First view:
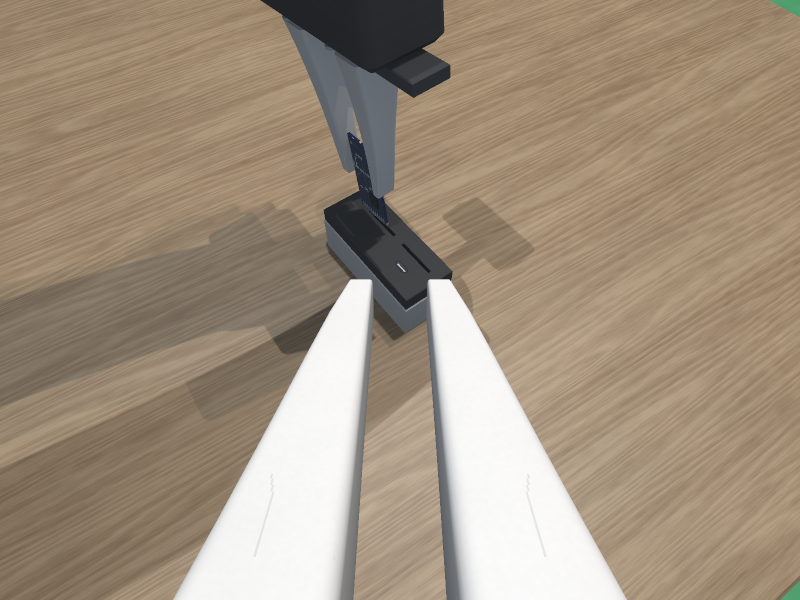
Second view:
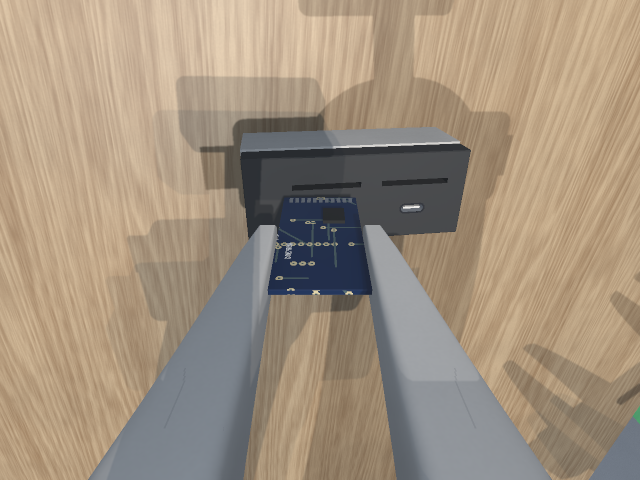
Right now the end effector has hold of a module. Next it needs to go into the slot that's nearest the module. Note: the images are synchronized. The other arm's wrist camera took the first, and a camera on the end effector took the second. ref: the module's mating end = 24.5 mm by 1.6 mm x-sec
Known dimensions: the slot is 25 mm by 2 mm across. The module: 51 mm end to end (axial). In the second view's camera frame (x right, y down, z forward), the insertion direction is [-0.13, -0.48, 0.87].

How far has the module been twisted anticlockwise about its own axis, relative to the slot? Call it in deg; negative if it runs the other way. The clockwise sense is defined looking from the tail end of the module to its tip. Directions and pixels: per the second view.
0
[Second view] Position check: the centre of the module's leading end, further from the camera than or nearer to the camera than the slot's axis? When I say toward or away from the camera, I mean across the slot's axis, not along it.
Further
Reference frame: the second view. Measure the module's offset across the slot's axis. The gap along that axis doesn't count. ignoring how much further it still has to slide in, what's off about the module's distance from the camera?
it's too far
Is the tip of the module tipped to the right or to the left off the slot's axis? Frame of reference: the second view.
Right
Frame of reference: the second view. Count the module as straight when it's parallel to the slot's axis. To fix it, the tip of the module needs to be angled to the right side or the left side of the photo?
It needs to be angled to the left side.
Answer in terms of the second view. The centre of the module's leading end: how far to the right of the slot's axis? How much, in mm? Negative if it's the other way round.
-3.9
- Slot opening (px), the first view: (381, 222)
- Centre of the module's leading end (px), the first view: (375, 214)
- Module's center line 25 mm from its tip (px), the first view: (368, 181)
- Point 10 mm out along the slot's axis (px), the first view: (381, 211)
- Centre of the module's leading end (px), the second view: (319, 199)
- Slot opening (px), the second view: (326, 186)
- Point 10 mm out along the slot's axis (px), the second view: (331, 197)
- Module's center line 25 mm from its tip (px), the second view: (319, 236)
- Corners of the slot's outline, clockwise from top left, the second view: (291, 185), (361, 181), (361, 187), (292, 190)
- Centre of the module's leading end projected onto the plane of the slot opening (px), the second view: (317, 192)
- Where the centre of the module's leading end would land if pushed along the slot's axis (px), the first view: (375, 220)
